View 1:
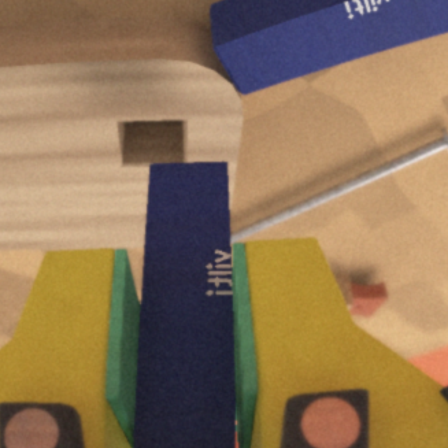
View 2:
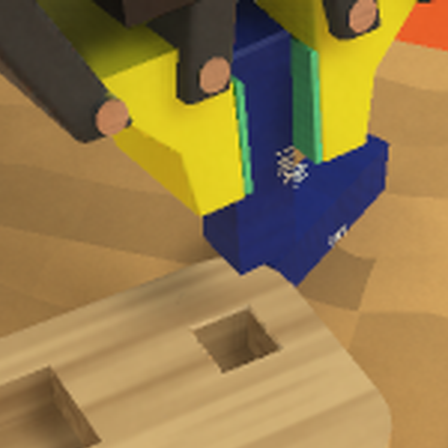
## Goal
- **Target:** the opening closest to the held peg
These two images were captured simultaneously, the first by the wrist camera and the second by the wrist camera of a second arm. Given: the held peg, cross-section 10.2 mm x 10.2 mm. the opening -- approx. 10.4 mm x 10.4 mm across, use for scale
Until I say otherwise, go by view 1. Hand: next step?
Swing the held peg's rear end 2° right, pivoting on its tip. Roll it 4° clockwise, as seen from its rear end. Shift the held peg 5.7 mm left and 5.5 mm away from the camera. Then push it straight in.
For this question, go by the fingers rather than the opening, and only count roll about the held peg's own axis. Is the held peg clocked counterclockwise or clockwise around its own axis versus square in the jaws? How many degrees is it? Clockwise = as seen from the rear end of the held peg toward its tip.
0°
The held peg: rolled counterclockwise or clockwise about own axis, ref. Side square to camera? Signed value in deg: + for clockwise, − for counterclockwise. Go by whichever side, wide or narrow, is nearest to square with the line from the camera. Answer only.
-3
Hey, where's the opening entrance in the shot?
(151, 144)
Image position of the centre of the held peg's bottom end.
(190, 183)
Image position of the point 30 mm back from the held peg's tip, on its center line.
(188, 396)
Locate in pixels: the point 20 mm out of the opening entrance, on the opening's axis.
(150, 254)
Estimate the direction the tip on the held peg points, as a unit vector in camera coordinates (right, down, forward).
[0.01, -0.84, 0.54]
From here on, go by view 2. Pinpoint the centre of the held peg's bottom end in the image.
(249, 246)
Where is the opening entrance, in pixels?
(235, 338)
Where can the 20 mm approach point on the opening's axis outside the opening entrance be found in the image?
(235, 240)
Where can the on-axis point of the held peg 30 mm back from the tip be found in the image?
(240, 78)
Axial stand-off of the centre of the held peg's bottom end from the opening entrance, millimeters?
12.0 mm
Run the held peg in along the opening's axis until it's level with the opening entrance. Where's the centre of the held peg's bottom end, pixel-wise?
(249, 304)
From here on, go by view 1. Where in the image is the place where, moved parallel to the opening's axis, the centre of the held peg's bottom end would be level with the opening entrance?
(188, 120)
